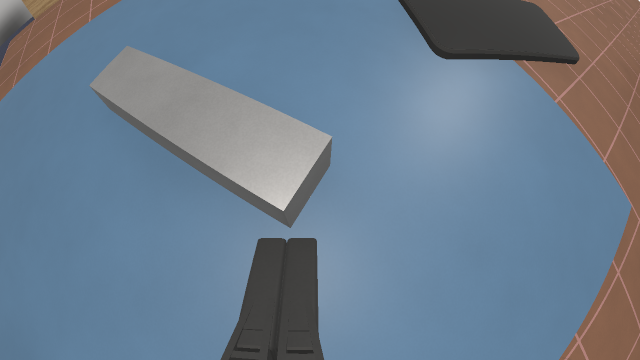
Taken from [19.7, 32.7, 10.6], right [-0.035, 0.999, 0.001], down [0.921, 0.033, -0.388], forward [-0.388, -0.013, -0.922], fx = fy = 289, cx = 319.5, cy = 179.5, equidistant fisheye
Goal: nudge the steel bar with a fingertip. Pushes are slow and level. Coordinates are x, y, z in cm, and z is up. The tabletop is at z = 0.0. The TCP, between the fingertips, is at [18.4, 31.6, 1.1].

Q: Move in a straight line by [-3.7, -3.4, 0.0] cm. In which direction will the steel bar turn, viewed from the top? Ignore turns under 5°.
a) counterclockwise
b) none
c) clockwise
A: a

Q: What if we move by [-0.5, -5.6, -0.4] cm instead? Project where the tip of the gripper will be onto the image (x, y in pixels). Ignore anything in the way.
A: [151, 228]
